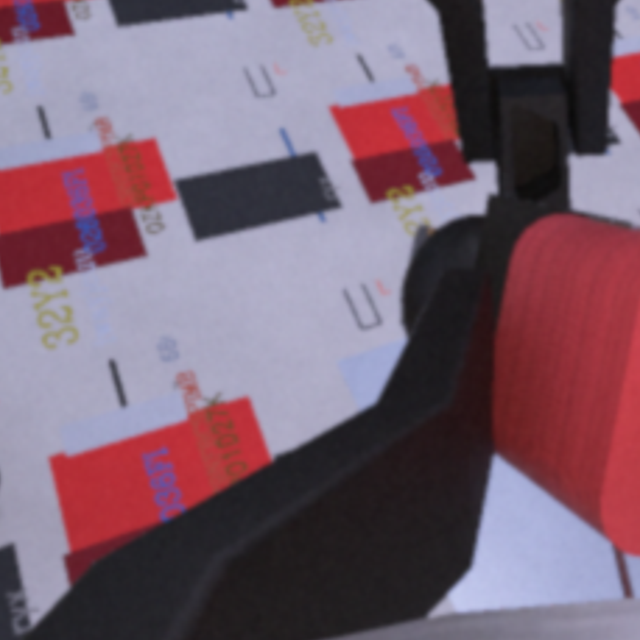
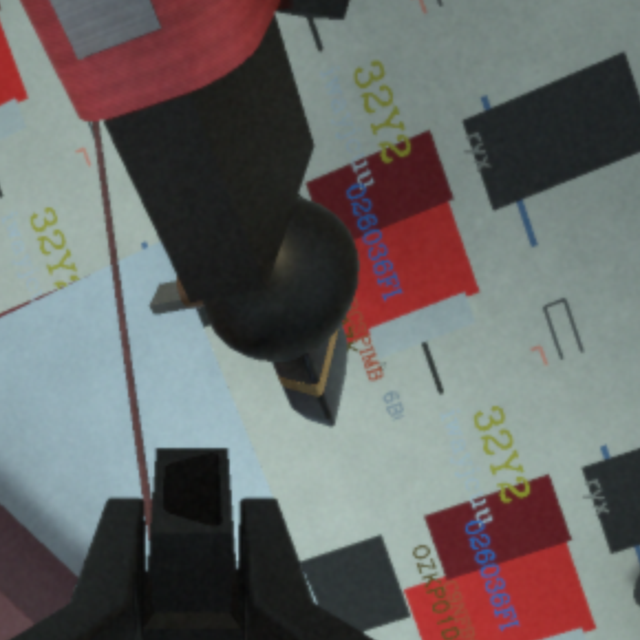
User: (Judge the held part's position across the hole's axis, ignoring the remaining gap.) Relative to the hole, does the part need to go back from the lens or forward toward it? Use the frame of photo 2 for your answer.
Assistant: Forward toward the lens, 22 mm.
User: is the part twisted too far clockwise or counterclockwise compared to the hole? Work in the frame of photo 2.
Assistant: clockwise
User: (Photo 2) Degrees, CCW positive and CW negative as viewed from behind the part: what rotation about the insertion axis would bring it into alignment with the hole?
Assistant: 19°
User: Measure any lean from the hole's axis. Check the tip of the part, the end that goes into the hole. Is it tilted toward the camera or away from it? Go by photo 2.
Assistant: Away from it
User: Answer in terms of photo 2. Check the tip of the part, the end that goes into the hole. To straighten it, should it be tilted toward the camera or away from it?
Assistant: Toward the camera
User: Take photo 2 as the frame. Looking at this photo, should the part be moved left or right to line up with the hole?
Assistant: It should be moved left.
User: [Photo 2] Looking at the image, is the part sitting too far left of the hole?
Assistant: No
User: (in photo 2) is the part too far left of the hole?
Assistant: no
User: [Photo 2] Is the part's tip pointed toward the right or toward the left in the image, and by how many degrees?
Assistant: Toward the right, 21°
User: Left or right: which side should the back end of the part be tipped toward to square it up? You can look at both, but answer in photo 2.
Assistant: Right
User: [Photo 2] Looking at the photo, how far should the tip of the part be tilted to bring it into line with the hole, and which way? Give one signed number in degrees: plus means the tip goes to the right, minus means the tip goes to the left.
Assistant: -21°
